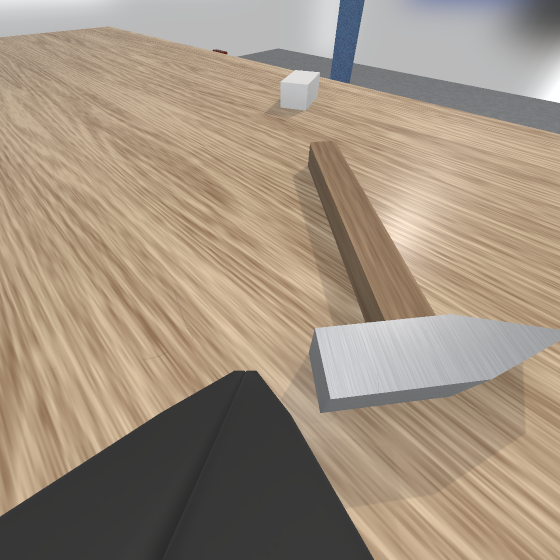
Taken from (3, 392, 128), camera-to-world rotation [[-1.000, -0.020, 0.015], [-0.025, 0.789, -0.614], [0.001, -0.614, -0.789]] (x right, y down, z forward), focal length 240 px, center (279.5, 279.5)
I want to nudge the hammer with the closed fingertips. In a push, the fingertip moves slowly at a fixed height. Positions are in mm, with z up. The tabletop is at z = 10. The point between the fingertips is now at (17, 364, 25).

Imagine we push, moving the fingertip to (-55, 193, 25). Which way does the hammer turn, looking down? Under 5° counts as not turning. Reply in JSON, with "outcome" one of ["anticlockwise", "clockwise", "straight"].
{"outcome": "clockwise"}

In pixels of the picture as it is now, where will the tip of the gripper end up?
(354, 170)

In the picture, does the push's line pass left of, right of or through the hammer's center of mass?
Left of it

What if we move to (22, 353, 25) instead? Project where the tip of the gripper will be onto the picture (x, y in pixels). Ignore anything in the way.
(238, 353)

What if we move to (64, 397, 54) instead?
(17, 483)

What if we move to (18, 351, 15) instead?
(249, 356)
